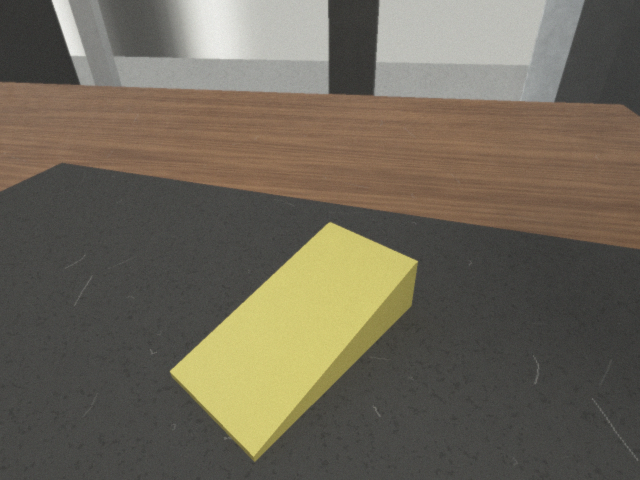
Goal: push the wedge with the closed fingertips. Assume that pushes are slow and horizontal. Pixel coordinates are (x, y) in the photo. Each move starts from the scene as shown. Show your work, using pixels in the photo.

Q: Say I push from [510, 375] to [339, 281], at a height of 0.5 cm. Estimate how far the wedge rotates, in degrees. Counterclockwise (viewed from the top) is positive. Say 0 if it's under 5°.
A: Center of mass: [320, 307]
Looking along the push, its line passes 2.0 cm right of the center of mass.
Pushing on the right turns it counterclockwise.
Answer: 34

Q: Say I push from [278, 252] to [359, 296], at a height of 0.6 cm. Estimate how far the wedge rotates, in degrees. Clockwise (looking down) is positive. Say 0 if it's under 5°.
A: Center of mass: [320, 307]
Looking along the push, its line passes 1.7 cm left of the center of mass.
Pushing on the left turns it clockwise.
Answer: 43

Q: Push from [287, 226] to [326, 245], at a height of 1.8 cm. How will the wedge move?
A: Center of mass: [320, 307]
Looking along the push, its line passes 2.3 cm left of the center of mass.
Pushing on the left turns it clockwise.
Answer: It slides, and turns clockwise by about 15° (seen from above).

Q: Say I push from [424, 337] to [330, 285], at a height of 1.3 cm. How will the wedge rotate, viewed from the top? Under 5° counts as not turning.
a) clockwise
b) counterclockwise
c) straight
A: Center of mass: [320, 307]
Looking along the push, its line passes 0.9 cm right of the center of mass.
Pushing on the right turns it counterclockwise.
Answer: b

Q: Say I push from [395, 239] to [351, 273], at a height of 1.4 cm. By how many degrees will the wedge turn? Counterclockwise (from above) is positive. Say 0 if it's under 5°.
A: Center of mass: [320, 307]
The line of the push goes through the center of mass.
That leaves almost no lever to turn it.
Answer: 0

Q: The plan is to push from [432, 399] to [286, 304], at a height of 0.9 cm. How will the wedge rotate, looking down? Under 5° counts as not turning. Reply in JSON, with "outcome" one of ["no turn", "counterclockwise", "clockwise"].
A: Center of mass: [320, 307]
Looking along the push, its line passes 0.8 cm left of the center of mass.
Pushing on the left turns it clockwise.
Answer: {"outcome": "clockwise"}

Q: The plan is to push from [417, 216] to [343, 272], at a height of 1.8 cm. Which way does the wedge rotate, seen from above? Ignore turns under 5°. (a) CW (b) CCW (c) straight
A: Center of mass: [320, 307]
The line of the push goes through the center of mass.
That leaves almost no lever to turn it.
Answer: c

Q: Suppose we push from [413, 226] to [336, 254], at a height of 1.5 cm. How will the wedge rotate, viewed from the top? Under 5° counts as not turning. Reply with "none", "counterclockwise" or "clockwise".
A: Center of mass: [320, 307]
Looking along the push, its line passes 1.9 cm right of the center of mass.
Pushing on the right turns it counterclockwise.
Answer: counterclockwise
